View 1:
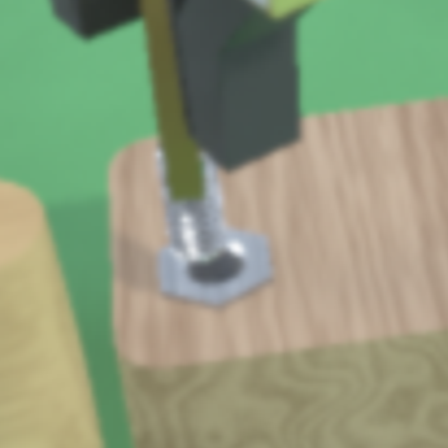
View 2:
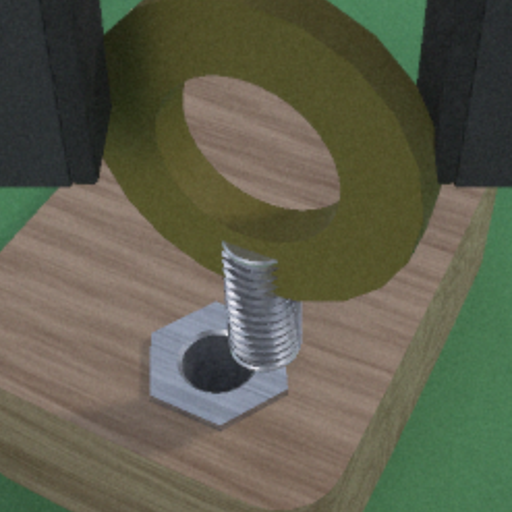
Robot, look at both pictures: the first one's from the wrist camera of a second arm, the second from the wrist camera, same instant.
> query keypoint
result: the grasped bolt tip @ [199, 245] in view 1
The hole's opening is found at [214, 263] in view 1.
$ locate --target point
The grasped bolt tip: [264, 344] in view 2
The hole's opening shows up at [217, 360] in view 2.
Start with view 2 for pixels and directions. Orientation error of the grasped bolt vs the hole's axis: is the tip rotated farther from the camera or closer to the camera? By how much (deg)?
0 degrees
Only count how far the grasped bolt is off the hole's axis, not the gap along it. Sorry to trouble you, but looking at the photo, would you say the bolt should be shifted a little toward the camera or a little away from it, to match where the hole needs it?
away
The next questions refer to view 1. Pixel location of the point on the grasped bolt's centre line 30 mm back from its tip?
[171, 61]
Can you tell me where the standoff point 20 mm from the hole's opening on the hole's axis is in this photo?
[197, 148]
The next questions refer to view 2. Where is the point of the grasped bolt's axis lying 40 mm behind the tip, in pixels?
[252, 31]
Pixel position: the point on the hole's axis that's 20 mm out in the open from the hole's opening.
[209, 243]
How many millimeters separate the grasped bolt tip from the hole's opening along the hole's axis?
8.9 mm
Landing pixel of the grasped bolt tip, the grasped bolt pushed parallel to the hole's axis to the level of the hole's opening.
[265, 392]
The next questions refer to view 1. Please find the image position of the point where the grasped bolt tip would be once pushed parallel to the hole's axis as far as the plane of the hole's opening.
[206, 296]
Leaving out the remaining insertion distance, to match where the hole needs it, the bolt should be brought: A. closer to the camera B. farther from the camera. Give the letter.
B
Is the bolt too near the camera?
Yes
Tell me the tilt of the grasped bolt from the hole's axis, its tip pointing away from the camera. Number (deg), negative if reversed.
-1
